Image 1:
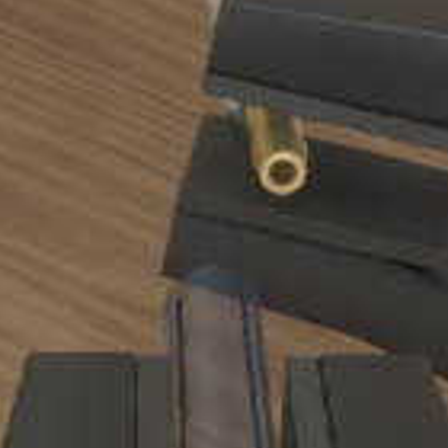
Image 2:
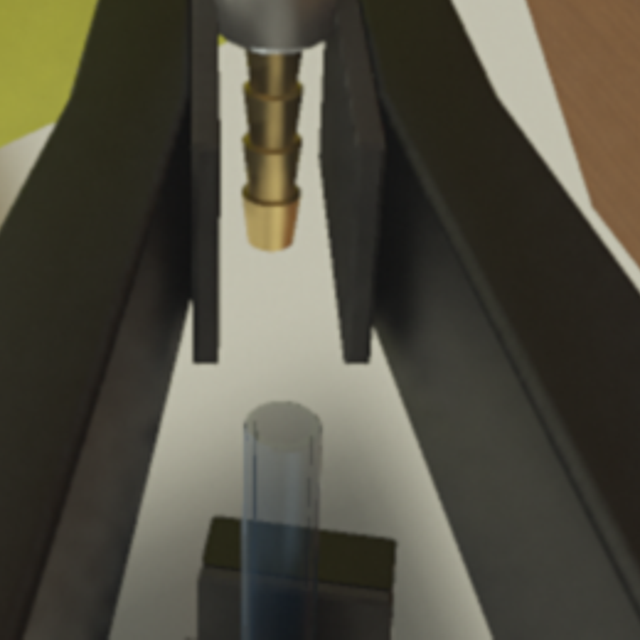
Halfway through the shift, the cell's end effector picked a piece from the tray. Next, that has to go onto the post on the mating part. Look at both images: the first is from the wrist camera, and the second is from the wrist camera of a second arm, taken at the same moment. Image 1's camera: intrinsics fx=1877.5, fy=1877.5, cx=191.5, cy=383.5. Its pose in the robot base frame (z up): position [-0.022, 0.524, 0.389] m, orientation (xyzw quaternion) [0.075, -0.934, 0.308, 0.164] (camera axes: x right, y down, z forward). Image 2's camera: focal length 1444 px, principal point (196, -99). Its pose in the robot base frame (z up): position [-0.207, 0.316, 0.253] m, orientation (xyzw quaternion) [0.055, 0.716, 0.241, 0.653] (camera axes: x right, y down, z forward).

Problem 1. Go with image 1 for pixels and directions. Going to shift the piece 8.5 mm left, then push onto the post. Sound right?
Not yet. That move goes the wrong way. Shift the piece 8.5 mm right. Then slide it straight on.
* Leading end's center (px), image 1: (211, 307)
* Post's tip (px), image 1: (282, 172)
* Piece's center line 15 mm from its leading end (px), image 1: (217, 390)
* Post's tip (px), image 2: (270, 239)
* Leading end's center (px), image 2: (283, 424)
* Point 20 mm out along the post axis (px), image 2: (267, 405)
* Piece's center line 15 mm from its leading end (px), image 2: (280, 532)
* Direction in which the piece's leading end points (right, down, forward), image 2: [0.00, -0.95, -0.32]
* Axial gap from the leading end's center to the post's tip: 28.8 mm
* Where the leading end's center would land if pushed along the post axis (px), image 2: (288, 197)
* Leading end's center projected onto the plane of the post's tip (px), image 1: (202, 179)
